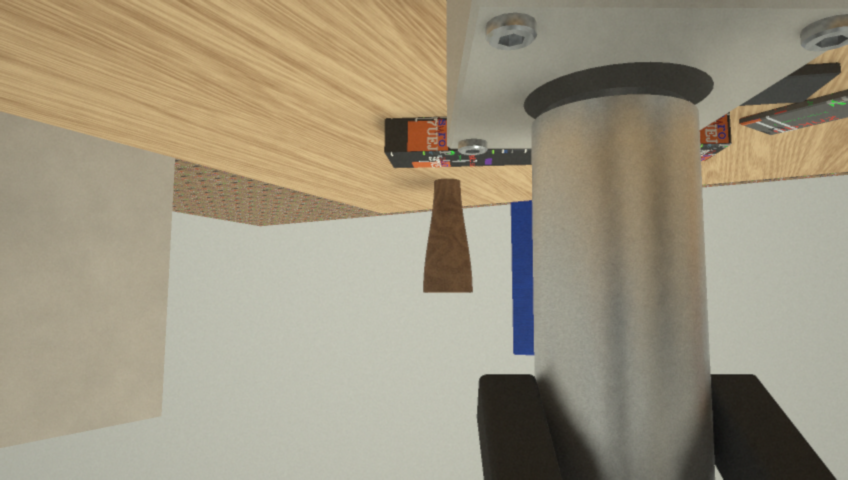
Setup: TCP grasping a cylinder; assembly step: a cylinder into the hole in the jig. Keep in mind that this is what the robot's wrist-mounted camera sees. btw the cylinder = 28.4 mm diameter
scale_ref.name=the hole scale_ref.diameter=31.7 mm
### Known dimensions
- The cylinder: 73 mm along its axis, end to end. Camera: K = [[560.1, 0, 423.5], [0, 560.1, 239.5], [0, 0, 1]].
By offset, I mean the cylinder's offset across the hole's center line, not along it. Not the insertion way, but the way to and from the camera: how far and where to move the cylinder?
2 mm closer to the camera
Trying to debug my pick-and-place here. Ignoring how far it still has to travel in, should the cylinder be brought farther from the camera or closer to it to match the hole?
Closer
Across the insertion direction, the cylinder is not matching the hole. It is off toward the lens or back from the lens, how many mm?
Back from the lens, 2 mm.
